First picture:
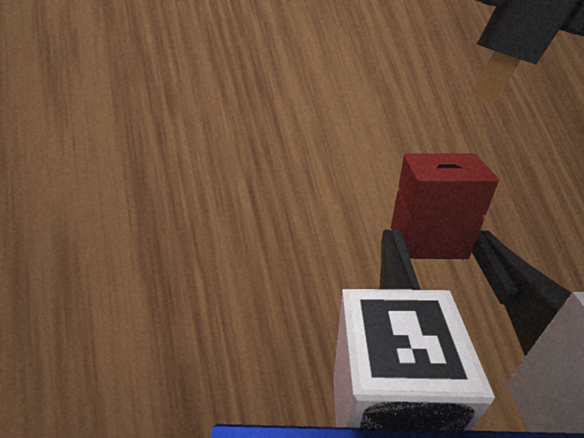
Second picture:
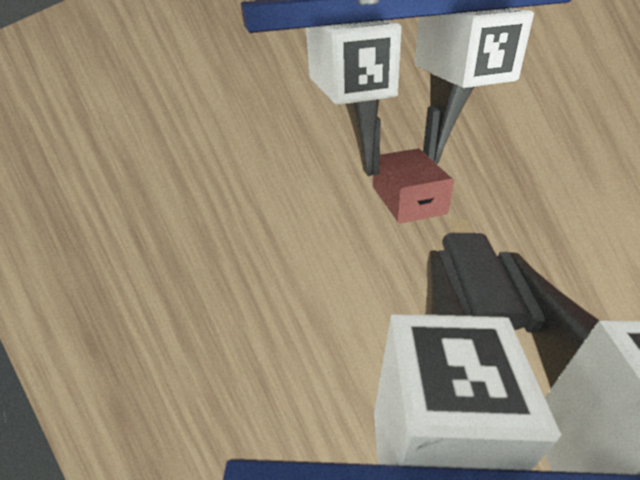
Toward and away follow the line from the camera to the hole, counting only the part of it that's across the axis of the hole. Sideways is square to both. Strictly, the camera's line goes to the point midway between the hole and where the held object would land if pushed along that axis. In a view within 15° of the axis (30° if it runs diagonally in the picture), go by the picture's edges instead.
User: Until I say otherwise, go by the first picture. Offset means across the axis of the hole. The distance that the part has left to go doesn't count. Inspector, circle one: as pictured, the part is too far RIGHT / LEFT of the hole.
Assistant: Right
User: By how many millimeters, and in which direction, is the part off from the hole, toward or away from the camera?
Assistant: 4 mm toward the camera
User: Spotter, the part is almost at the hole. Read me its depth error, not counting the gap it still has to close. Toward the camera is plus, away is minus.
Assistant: +4 mm
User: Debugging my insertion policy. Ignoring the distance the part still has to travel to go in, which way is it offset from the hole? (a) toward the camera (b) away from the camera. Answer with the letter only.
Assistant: a
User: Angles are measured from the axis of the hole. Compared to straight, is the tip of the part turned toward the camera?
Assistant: Yes
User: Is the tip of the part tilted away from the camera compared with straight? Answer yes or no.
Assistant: no
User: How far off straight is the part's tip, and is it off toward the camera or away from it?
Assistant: 8°, toward the camera
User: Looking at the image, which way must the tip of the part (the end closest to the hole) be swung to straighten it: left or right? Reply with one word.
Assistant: right
